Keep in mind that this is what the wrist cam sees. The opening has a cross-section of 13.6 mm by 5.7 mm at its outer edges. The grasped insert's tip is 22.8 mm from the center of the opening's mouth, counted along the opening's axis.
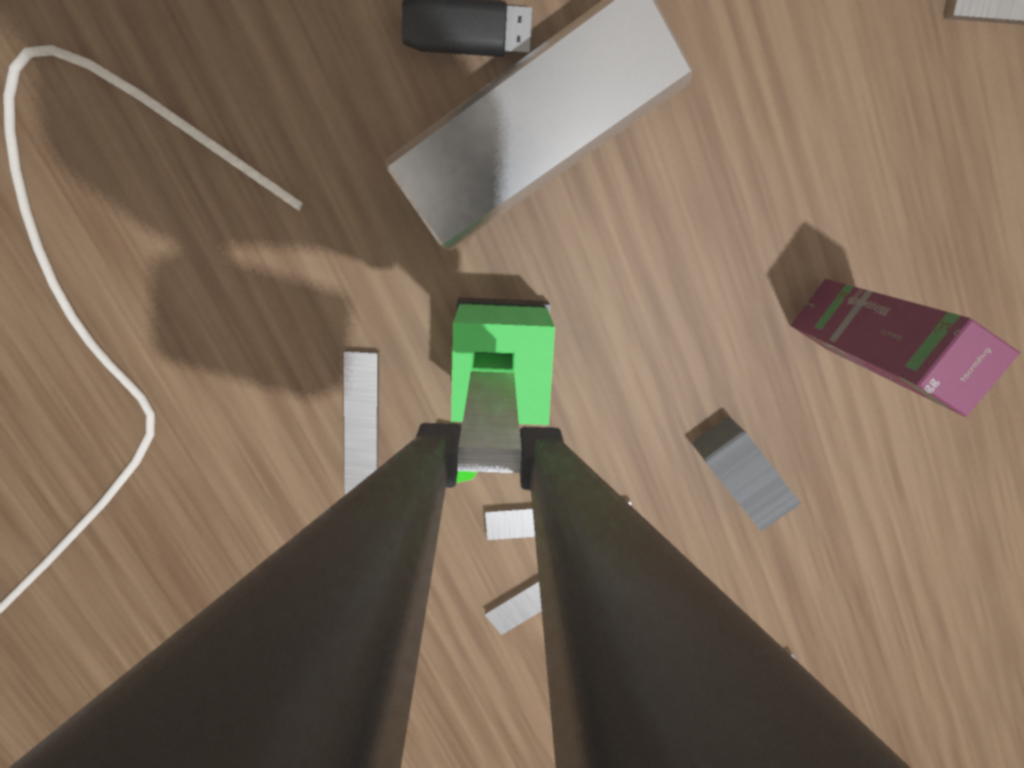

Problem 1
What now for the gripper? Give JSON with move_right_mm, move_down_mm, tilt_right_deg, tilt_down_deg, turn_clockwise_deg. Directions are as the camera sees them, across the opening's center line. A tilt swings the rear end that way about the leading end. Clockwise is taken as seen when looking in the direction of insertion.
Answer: {"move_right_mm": 0.0, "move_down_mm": -0.1, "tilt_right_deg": 0, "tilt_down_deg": 1, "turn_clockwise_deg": 0}
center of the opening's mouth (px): (492, 361)
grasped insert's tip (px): (492, 380)
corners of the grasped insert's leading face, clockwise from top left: (470, 370), (514, 372), (513, 389), (470, 387)
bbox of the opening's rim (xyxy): [472, 352, 513, 369]
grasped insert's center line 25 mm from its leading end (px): (491, 405)
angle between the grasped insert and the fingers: 0°
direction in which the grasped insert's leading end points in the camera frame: [-0.02, -0.27, 0.96]
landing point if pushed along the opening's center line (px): (492, 361)
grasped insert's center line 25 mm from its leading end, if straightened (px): (491, 406)
